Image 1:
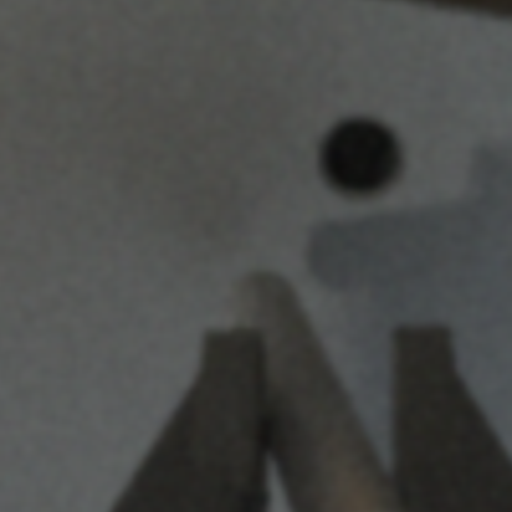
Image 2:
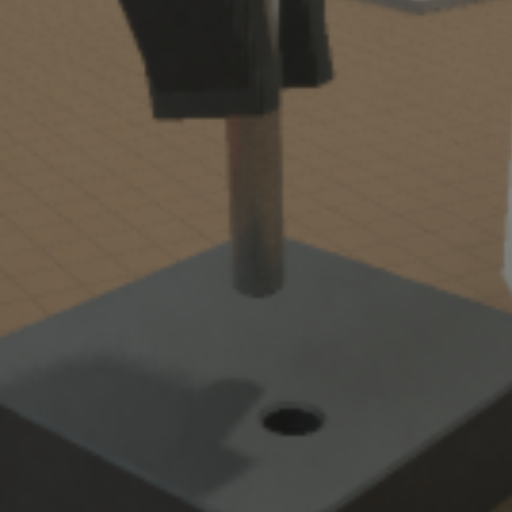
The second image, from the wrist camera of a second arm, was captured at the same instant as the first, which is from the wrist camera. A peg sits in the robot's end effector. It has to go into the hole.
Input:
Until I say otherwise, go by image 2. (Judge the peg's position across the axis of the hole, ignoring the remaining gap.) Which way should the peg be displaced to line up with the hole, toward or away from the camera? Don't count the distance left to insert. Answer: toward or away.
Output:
toward

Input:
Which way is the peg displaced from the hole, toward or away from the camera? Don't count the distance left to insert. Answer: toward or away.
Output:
away

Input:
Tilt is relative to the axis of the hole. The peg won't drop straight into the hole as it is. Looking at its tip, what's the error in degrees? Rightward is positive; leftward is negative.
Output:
+2°

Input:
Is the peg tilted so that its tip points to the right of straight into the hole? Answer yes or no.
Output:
yes

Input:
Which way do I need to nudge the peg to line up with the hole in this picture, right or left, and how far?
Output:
Right, 5.3 mm

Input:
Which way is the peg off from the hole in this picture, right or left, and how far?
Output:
Left, 5.3 mm

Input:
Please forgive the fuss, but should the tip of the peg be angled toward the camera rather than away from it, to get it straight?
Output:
Yes

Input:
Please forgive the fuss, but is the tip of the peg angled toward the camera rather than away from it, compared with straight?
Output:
No

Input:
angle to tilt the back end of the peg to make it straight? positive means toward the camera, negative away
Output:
-10°
